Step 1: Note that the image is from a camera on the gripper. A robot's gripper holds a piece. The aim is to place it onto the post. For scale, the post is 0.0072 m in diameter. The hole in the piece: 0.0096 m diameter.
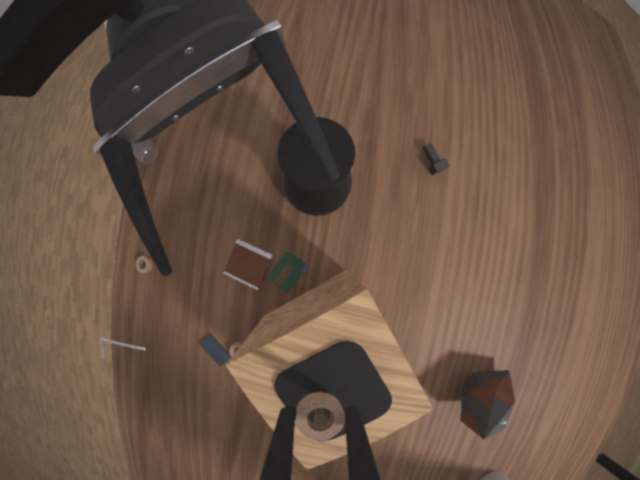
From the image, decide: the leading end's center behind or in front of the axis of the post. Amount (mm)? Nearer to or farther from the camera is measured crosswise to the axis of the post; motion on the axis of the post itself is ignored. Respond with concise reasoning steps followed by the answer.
Leading end at (319, 412), post at (323, 437)
Gap along the axis ≈ 3.3 mm
Pushed straight on, it lands at (319, 408)
Its miss has a component of 29.6 px toward the viewer
Scale that way ≈ 1.97 px/mm
Offset = 29.6 / 1.97 = 15.0 mm
=> In front, 15.0 mm

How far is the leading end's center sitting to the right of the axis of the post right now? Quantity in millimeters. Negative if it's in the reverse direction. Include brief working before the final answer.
Leading end at (319, 412), post at (323, 437)
Gap along the axis ≈ 3.3 mm
Pushed straight on, it lands at (319, 408)
Its miss has a component of 3.9 px to the left
Scale that way ≈ 2.6 px/mm
Offset = 3.9 / 2.6 = 1.5 mm
=> -1.5

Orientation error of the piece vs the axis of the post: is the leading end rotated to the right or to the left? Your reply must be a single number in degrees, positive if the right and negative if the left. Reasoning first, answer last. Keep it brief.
Leading end at (319, 412)
10 mm back along its center line: (321, 423)
If it were straight, that would be at (319, 428)
The difference has a component of 2.6 px to the right
At about 3.0 px/mm, that's 2.6 / 3.0 = 0.9 mm
Its tail end leans asin(0.9 / 10) = 5° that way, so its leading end points to the left
=> -5

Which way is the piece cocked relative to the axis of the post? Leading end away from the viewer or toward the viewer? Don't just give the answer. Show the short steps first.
If it were straight, the piece would be seen about 33° from end-on
It's seen about 24° from end-on
Its tail end leans 33 - 24 = 9° toward the viewer, so its leading end points away from the viewer
=> Away
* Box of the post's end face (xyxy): [318, 434, 328, 441]
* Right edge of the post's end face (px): (328, 437)
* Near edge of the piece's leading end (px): (318, 391)
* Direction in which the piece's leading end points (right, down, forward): [-0.09, 0.20, 0.98]
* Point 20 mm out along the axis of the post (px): (324, 470)
